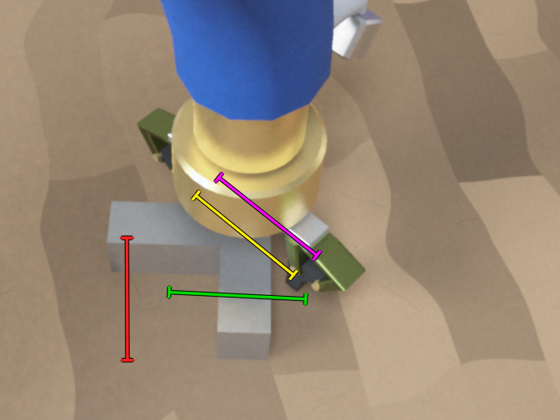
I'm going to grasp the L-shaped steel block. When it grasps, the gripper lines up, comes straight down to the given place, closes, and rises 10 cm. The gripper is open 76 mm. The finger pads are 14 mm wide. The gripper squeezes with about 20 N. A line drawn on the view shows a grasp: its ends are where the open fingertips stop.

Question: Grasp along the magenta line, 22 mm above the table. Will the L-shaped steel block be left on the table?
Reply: Yes
